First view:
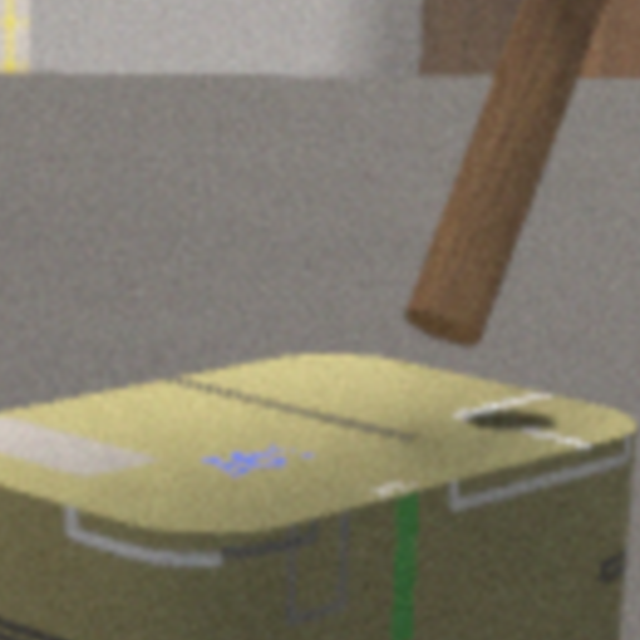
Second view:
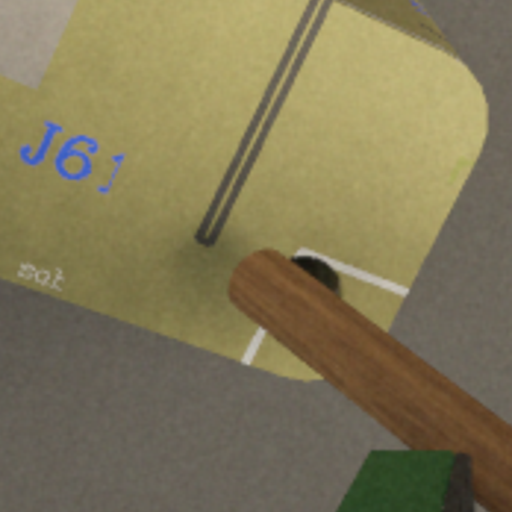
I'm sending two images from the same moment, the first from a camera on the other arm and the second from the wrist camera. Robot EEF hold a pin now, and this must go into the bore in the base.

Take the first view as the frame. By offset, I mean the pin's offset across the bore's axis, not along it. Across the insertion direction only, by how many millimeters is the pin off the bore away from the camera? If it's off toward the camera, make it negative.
-3.8 mm

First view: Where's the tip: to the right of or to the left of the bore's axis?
left

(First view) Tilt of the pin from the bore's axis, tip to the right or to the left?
left

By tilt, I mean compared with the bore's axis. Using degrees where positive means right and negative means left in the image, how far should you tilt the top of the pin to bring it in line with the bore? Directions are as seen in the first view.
-17°

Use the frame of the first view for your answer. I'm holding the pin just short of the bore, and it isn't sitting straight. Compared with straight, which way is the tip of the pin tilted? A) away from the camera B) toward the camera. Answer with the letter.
B

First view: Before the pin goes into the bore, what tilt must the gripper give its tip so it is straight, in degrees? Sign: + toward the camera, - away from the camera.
-30°
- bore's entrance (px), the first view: (510, 419)
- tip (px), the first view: (442, 328)
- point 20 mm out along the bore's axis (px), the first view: (523, 193)
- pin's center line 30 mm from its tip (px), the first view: (556, 22)
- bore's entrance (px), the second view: (303, 291)
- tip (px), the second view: (257, 279)
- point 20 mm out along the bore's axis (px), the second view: (317, 372)
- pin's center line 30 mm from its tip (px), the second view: (450, 429)
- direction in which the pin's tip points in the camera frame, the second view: [-0.72, -0.41, 0.56]
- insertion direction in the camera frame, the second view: [-0.27, -0.32, 0.91]
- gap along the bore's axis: 8.7 mm
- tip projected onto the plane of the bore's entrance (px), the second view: (254, 248)
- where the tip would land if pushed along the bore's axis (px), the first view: (437, 426)
